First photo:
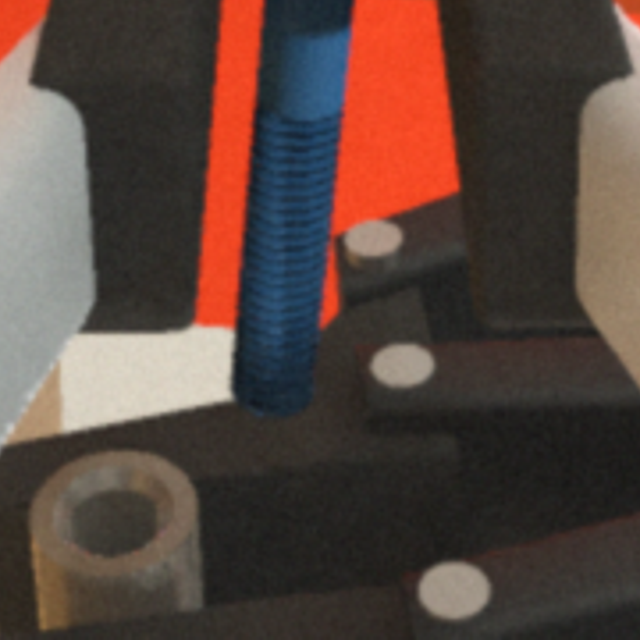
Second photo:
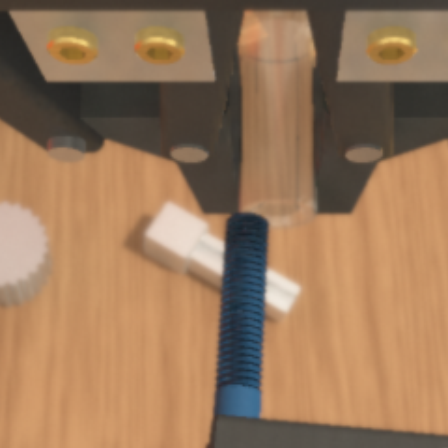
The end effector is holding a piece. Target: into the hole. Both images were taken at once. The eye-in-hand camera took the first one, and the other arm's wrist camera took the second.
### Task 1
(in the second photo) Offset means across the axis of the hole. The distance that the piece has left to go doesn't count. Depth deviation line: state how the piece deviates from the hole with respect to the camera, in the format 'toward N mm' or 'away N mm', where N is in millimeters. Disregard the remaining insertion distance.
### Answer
toward 11.2 mm
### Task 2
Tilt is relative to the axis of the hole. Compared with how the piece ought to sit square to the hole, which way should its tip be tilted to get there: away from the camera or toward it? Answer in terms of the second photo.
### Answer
Toward it
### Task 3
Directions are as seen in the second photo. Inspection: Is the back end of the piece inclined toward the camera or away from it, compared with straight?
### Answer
The back end is inclined 6° toward the camera.
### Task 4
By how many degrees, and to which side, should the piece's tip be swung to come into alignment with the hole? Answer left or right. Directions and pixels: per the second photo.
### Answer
2 degrees, left
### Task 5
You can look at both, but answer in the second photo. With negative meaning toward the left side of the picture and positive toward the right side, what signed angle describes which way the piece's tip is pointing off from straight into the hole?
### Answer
+2°
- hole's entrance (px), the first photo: (113, 511)
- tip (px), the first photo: (271, 391)
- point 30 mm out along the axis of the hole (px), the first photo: (83, 144)
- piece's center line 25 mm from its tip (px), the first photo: (301, 76)
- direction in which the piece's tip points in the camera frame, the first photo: [-0.08, 0.92, 0.38]
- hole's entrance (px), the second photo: (277, 215)
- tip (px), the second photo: (247, 222)
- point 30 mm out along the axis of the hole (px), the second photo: (278, 419)
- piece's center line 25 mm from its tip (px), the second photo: (237, 404)
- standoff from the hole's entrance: 5.6 mm
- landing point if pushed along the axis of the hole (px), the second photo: (247, 183)
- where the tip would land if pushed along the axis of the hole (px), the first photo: (273, 453)
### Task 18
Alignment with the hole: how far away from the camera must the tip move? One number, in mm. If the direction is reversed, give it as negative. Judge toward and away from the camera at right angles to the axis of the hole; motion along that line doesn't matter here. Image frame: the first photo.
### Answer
-4.2
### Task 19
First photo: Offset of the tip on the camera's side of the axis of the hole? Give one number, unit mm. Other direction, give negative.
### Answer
-4.2
